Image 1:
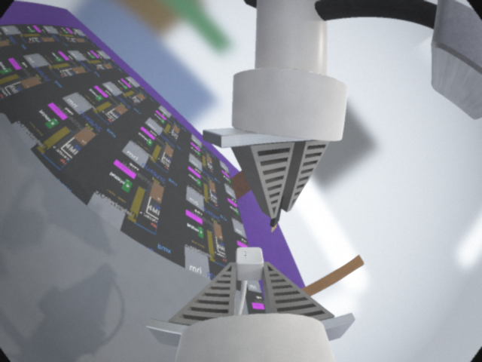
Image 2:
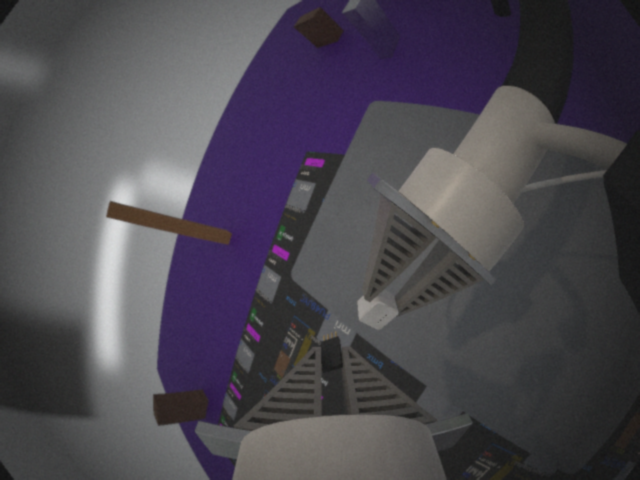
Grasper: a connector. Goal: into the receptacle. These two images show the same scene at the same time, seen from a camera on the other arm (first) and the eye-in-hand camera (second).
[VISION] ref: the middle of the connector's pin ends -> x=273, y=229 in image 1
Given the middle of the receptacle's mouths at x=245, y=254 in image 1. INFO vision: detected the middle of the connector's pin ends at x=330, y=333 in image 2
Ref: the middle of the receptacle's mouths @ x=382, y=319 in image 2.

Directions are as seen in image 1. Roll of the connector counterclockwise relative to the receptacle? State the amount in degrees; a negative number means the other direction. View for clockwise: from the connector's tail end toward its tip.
-34
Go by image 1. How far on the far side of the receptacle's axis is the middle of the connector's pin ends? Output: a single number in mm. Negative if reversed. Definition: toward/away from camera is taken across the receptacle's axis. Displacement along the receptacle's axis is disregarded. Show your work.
Image 1: tip at x=273, y=229, receptacle at x=245, y=254
Image 2: tip at x=330, y=333, receptacle at x=382, y=319
Let g be the gap along the axis, d the offset away from image 1's camera, and s the offset to the right in image 1
s ≈ 20.8 mm
In image 1 it looks 20.2 mm out along the axis: 0.81 g + 0.59 d - 0.06 s = 20.2
In image 2 it looks -32.9 mm across the axis (right is positive): -0.84 d - 0.55 s = -32.9
Solving: g = 7.9 mm, d = 25.5 mm
So: 25.5
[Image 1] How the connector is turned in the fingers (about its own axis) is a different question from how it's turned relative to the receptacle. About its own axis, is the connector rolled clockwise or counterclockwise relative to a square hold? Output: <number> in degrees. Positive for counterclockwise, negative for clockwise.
23
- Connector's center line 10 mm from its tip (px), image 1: x=275, y=219
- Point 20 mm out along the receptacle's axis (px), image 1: x=245, y=230
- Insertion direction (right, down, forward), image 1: [0.00, 0.97, 0.24]
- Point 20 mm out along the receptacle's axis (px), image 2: x=386, y=343
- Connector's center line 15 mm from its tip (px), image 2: x=331, y=350
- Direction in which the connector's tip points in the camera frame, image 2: [0.00, -0.30, 0.95]
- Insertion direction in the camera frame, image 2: [0.07, -0.46, 0.88]
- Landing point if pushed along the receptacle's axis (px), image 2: x=330, y=324
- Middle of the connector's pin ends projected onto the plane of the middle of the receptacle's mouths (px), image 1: x=272, y=237
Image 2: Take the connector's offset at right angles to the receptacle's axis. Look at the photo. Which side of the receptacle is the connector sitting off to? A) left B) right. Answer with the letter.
A
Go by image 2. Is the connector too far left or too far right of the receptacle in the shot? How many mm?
Left, 33.1 mm
